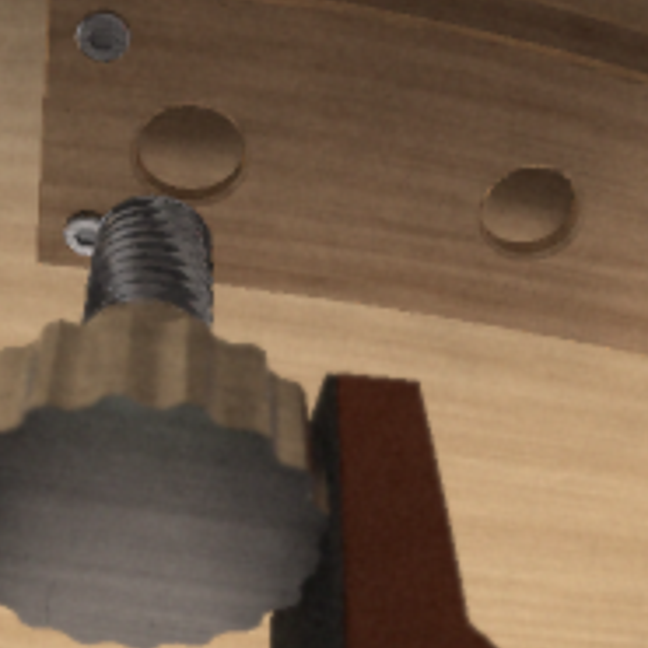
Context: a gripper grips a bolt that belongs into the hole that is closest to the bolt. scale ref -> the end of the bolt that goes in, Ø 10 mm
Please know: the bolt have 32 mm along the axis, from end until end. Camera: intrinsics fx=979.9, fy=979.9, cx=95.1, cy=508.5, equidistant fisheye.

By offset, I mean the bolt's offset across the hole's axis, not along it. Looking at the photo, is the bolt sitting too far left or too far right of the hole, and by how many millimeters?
Too far left, 2.9 mm
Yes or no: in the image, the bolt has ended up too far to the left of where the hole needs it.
Yes
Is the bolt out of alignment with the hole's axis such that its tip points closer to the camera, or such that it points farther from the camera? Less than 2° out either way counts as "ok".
ok
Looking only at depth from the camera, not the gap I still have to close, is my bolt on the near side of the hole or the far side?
It's on the near side.
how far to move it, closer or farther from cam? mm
farther, 2.0 mm
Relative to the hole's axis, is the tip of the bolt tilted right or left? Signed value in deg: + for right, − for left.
0
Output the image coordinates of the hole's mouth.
(190, 156)
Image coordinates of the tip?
(153, 240)
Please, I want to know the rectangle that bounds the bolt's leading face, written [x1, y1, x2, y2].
[96, 192, 210, 286]
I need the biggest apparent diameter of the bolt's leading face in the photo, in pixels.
114 px
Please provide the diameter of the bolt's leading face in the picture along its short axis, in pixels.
93 px
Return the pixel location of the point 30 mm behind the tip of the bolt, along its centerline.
(132, 511)
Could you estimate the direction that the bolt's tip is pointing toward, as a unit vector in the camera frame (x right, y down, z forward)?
[0.09, -0.76, 0.65]
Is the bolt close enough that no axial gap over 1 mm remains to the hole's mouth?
No
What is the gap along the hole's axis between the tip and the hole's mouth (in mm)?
18.7 mm
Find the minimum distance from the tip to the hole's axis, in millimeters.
3.5 mm
